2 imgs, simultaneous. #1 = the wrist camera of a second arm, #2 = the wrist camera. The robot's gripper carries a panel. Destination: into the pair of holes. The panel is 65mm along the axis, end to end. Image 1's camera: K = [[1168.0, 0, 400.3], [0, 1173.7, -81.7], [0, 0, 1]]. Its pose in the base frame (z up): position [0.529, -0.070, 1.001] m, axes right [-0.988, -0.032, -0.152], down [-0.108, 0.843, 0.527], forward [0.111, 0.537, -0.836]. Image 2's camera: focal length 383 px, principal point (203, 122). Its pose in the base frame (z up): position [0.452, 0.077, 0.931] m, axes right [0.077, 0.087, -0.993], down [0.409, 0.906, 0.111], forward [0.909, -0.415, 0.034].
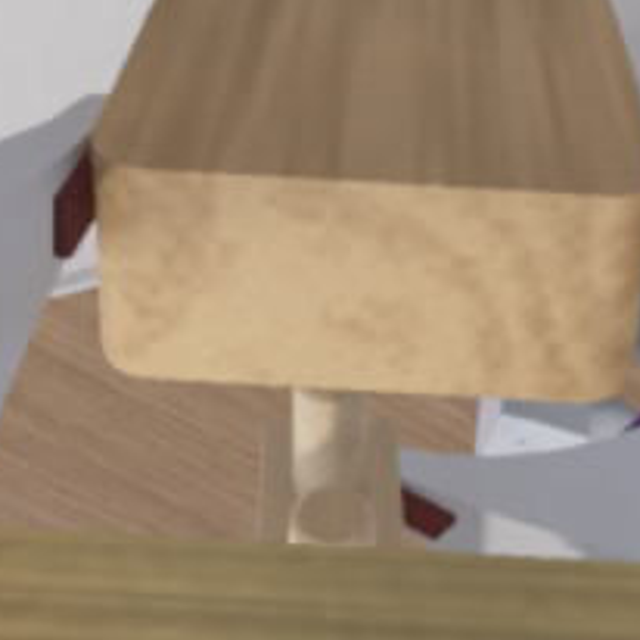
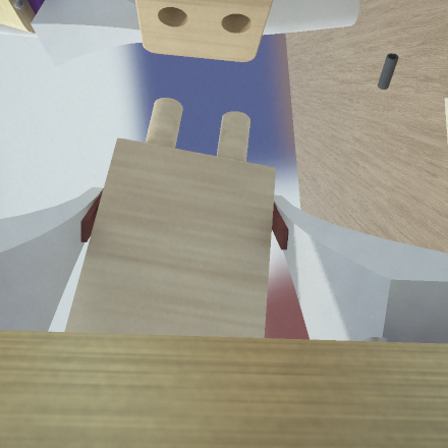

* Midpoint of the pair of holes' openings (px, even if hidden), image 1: (378, 223)
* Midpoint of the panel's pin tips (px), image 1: (330, 437)
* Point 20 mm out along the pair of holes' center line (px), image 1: (367, 402)
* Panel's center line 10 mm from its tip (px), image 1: (330, 519)
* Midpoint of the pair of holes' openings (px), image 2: (204, 20)
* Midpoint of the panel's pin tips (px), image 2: (203, 110)
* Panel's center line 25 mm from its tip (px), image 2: (187, 203)
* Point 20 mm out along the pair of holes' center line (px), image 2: (198, 81)
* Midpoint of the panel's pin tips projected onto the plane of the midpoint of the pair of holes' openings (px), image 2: (210, 28)
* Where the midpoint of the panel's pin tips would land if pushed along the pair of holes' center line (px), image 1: (341, 206)
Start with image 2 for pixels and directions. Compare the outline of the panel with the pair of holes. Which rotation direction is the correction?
Counterclockwise
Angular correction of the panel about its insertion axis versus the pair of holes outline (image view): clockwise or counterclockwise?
counterclockwise
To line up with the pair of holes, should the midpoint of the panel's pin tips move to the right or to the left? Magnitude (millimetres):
Left, 2 mm
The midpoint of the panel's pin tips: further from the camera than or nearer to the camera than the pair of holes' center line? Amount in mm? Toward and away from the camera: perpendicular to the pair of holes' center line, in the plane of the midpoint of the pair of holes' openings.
Further, 3 mm
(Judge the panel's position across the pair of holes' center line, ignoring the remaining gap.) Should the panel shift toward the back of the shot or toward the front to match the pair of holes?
Toward the front
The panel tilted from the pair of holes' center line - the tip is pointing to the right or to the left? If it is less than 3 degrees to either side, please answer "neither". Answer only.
Right
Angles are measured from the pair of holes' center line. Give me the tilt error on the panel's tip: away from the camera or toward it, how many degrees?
Away from the camera, 2°
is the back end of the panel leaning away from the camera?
no
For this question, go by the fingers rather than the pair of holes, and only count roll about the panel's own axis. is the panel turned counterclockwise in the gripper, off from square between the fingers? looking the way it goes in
no
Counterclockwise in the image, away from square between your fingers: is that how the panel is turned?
No
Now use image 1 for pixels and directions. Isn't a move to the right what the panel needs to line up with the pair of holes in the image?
Yes
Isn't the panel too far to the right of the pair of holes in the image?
No
